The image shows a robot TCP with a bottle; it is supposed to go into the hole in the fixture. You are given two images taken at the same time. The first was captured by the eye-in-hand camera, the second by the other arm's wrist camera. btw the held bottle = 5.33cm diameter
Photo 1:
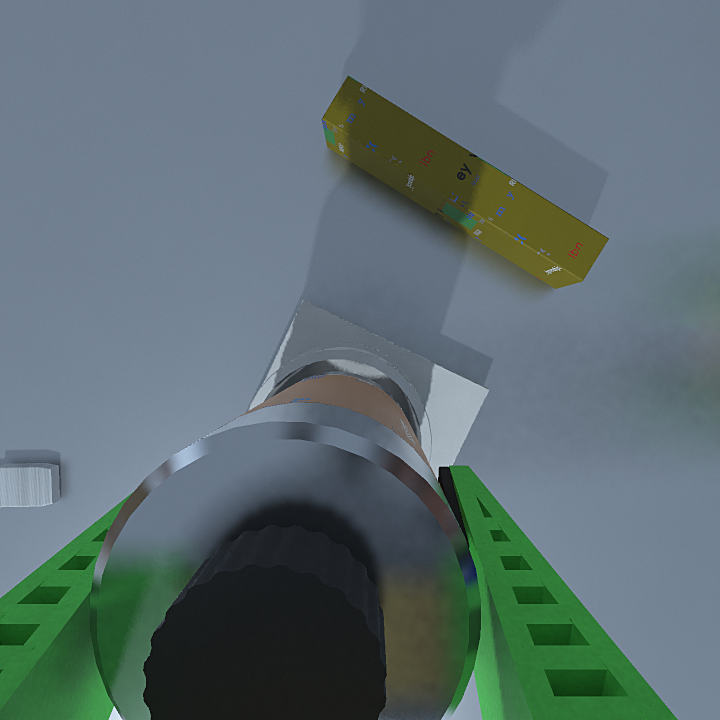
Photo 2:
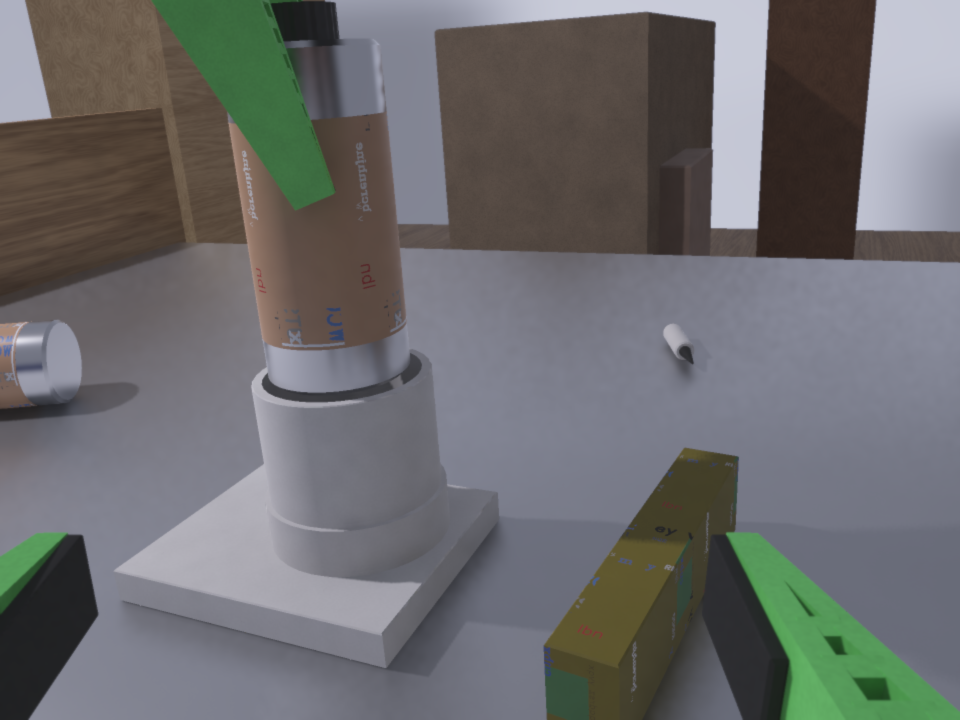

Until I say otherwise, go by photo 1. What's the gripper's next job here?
It's lined up and straight, so push it straight in.
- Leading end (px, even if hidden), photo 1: (337, 445)
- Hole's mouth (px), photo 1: (337, 443)
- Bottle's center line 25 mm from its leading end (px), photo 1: (332, 462)
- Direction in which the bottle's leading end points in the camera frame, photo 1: [0.00, -0.03, 1.00]
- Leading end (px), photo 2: (340, 371)
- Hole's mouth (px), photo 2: (342, 371)
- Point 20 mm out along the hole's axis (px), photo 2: (336, 321)
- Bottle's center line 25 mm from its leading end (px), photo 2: (332, 307)
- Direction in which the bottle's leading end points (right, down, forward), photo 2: [0.06, 0.94, 0.33]
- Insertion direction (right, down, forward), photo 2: [0.06, 0.94, 0.33]
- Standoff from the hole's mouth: 0.3 mm
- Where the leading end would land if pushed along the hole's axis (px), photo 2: (340, 372)
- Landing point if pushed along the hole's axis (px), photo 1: (337, 445)
